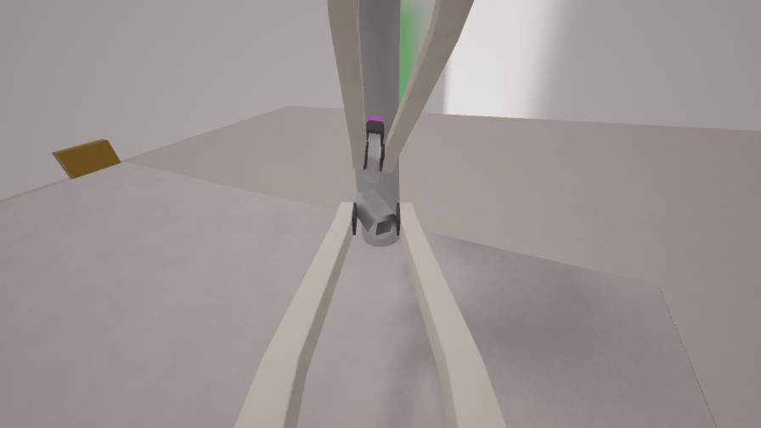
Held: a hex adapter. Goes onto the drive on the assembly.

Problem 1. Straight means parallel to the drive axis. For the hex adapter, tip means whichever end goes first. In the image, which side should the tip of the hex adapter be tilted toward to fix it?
Right
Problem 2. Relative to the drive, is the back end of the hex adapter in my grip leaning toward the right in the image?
Yes
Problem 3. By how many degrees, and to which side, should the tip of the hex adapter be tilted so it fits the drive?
29° to the right
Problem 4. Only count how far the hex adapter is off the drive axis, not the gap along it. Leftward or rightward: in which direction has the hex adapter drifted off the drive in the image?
Leftward
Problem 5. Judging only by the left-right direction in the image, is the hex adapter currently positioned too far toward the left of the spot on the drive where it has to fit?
Yes
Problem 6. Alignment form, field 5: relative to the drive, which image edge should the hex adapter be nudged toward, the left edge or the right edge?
Right edge
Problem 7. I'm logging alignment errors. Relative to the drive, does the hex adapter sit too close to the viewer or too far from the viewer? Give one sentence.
It sits too far from the viewer.
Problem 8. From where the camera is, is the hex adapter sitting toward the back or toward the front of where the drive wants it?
back
